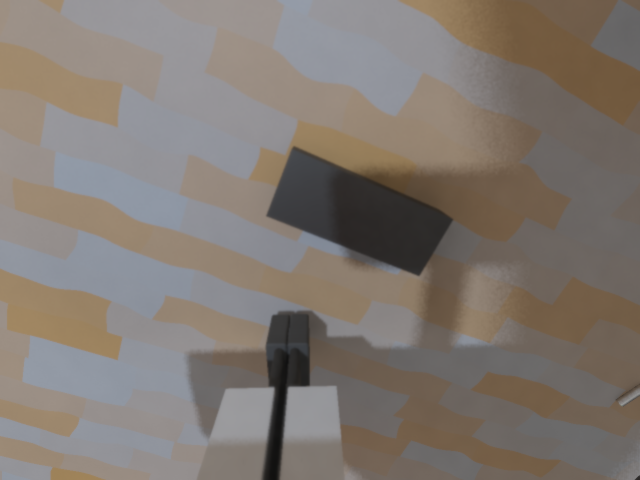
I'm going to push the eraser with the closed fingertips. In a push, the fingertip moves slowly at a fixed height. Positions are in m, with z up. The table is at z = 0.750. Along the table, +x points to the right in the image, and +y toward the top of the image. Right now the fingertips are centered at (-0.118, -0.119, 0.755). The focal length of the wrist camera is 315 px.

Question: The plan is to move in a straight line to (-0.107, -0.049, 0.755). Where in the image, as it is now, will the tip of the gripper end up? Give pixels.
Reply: (317, 164)

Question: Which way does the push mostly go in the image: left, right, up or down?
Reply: up

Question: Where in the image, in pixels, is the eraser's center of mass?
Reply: (357, 212)

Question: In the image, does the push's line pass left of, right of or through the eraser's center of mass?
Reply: Left of it

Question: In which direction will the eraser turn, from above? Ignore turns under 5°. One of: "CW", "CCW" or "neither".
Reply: CW

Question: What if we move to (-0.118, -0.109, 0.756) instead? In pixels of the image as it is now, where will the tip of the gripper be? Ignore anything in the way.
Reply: (290, 321)
